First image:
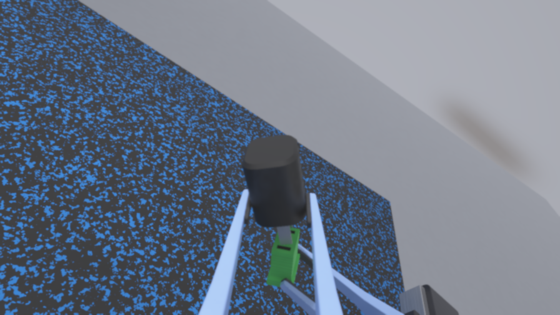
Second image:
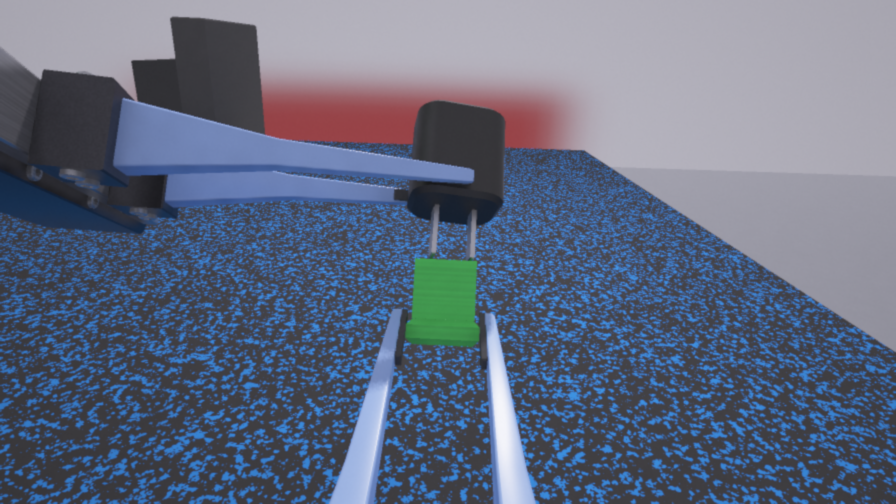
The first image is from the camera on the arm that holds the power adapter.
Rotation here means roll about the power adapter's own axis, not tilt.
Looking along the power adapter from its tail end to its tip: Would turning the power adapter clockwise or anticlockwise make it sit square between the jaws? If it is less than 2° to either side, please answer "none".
none
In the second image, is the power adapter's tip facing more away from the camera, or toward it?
toward
